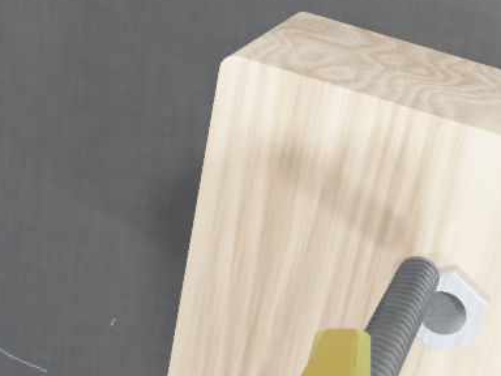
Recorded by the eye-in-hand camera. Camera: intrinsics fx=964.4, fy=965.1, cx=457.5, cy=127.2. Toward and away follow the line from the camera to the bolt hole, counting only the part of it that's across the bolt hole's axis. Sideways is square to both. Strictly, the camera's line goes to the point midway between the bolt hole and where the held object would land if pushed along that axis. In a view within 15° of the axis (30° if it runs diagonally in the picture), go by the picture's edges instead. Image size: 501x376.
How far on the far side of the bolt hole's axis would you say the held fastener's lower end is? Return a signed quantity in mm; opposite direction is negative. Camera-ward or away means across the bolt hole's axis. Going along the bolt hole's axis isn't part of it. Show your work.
Leading end at (419, 274), bolt hole at (442, 313)
Gap along the axis ≈ 2.9 mm
Pushed straight in, it lands at (422, 267)
Its miss has a component of 34.5 px toward the camera
Scale that way ≈ 4.78 px/mm
Offset = 34.5 / 4.78 = 7.2 mm
=> -7.2
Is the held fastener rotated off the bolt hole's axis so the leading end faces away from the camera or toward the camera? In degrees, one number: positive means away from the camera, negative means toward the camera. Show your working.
Leading end at (419, 274)
20 mm back along its center line: (390, 333)
If it were straight, that would be at (392, 332)
The difference has a component of 2.2 px away from the camera
At about 5.35 px/mm, that's 2.2 / 5.35 = 0.4 mm
Its back end leans asin(0.4 / 20) = 1° that way, so its leading end points toward the camera
=> -1
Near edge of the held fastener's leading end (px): (426, 257)
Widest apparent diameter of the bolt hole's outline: 49 px
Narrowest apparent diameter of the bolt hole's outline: 42 px
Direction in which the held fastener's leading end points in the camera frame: [0.19, -0.33, 0.92]
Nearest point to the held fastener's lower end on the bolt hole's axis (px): (439, 321)
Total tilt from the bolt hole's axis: 2°
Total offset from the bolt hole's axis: 9.8 mm
